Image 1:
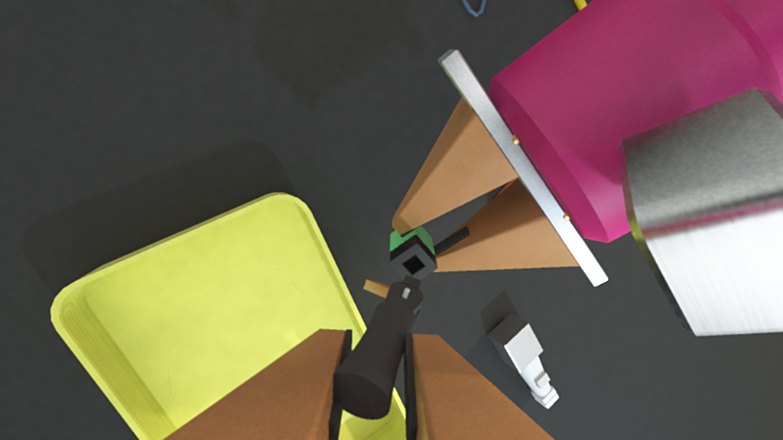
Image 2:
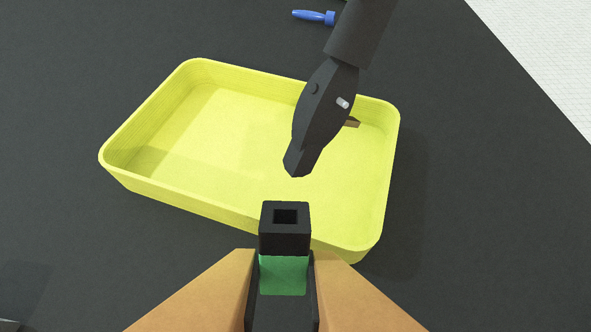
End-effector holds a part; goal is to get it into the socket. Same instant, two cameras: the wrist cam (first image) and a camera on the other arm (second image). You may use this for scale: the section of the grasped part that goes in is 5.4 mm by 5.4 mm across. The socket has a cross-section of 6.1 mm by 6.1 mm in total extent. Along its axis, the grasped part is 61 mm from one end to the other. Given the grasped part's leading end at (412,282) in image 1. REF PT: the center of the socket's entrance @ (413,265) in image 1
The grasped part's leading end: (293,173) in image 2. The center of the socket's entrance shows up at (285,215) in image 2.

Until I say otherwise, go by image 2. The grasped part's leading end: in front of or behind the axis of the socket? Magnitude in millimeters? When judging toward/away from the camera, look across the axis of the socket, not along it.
0.3 mm behind
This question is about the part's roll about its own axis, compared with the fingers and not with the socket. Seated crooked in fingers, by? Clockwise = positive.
+16.0°
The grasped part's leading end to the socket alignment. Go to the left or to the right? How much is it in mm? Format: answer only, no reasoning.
1.6 mm left
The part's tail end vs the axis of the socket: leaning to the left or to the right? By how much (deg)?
19.4 deg right
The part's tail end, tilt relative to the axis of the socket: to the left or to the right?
right
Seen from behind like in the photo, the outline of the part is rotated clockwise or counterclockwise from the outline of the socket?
counterclockwise
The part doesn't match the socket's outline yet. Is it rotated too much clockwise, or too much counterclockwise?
It's rotated too much counterclockwise.
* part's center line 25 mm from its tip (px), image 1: (398,312)
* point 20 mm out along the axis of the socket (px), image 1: (416,298)
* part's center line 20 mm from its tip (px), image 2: (328,97)
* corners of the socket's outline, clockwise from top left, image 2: (274,208), (296,208), (297,223), (273,222)
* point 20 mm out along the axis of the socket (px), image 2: (287,147)
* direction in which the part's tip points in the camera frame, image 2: [-0.37, 0.81, 0.45]
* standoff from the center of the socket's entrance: 13.1 mm
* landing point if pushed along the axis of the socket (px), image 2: (291,215)
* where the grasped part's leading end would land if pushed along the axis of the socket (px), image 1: (410,262)
